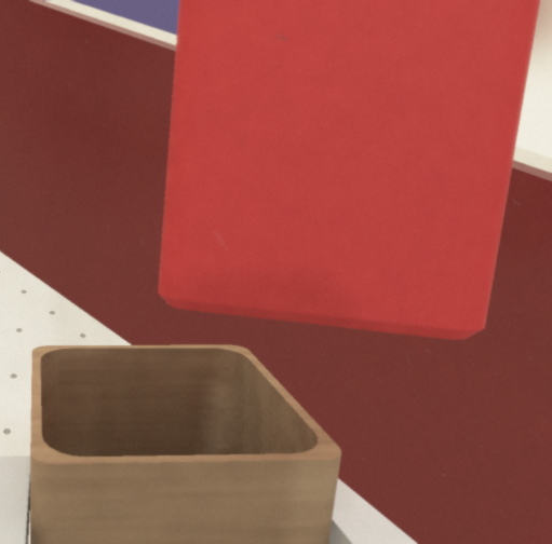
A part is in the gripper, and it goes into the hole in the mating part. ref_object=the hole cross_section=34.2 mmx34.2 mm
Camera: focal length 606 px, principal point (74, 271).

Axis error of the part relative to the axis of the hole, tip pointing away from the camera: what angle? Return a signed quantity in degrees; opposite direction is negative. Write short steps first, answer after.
If it were straight, the part would be seen about 75° from end-on
It's seen about 80° from end-on
Its tail end leans 80 - 75 = 5° away from the camera, so its tip points toward the camera
Answer: -5

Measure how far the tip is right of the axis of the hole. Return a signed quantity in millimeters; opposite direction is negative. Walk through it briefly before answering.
Tip at (300, 296), hole at (160, 391)
Gap along the axis ≈ 17.6 mm
Pushed straight in, it lands at (285, 430)
Its miss has a component of 126.9 px right
Scale that way ≈ 7.67 px/mm
Offset = 126.9 / 7.67 = 16.5 mm
Answer: 16.5

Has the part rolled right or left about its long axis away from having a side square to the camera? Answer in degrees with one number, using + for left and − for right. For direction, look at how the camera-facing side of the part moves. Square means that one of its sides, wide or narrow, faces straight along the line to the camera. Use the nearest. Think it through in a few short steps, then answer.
Across its tip, its midline runs from (182, 284) to (432, 309)
Square to the camera, that would run from (183, 282) to (434, 311)
So it's rolled about 4° right
Answer: -4

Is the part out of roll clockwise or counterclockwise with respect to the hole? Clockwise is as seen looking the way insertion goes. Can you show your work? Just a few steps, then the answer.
Across its tip, its midline runs from (182, 284) to (432, 309)
Matched to the hole, that would run from (184, 292) to (412, 300)
So it's rolled about 21° clockwise
Answer: Clockwise

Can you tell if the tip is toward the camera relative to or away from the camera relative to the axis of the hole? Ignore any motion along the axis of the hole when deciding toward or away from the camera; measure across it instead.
Toward
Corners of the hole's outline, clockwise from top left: (40, 348), (238, 347), (333, 453), (42, 457)
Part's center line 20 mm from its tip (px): (320, 124)
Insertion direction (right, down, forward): [-0.02, 0.97, 0.24]
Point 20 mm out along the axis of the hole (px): (168, 255)
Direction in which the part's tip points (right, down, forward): [-0.05, 0.98, 0.17]
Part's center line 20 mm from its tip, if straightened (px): (320, 123)
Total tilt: 4°
